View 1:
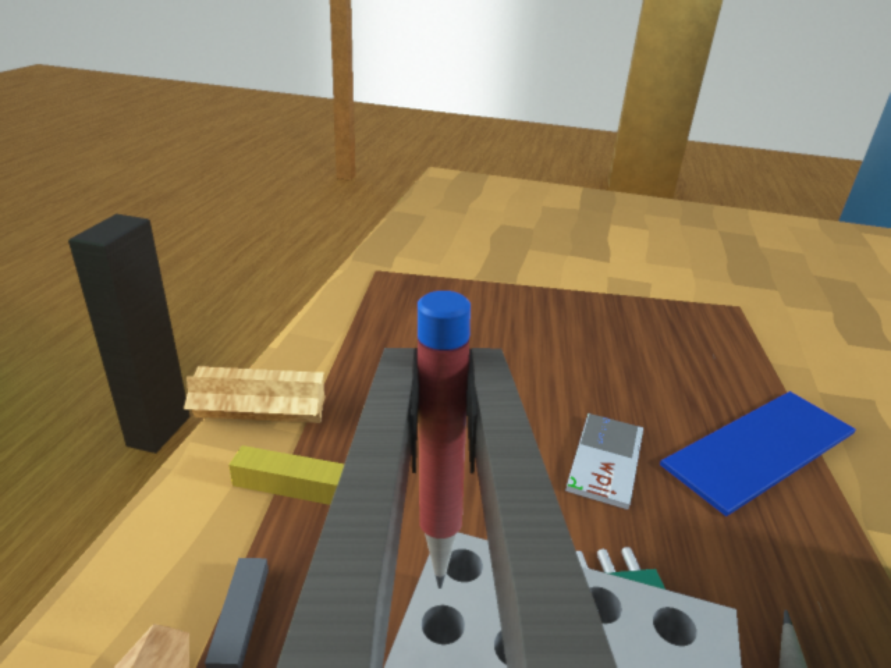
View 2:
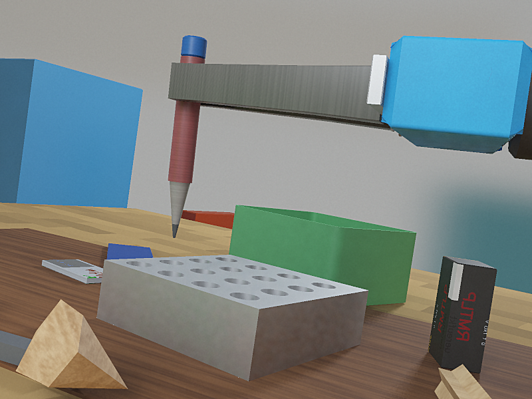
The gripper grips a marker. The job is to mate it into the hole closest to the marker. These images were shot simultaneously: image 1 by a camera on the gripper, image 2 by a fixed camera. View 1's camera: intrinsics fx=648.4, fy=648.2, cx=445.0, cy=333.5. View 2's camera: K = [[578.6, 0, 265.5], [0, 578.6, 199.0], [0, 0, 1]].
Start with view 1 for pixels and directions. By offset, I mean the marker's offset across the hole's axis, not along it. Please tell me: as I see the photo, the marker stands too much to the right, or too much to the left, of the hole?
Too much to the left
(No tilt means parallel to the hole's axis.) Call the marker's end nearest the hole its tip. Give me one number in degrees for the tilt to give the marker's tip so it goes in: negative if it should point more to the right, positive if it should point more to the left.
+2°
